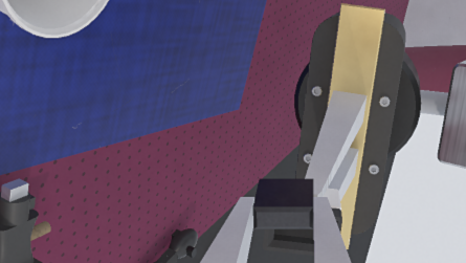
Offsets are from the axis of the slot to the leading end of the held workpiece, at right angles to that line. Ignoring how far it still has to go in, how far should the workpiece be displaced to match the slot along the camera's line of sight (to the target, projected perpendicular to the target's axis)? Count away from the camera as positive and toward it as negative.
+15.3 mm
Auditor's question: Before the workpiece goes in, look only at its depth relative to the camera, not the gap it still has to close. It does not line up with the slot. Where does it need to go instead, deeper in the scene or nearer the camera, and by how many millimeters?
Deeper in the scene, 15.3 mm
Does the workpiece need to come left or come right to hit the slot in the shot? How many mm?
Right, 5.4 mm
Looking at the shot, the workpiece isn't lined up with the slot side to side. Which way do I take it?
Right
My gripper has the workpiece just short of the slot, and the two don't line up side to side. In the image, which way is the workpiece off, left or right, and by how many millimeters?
Left, 5.4 mm
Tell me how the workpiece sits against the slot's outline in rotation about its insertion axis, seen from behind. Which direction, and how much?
Counterclockwise, 7 degrees
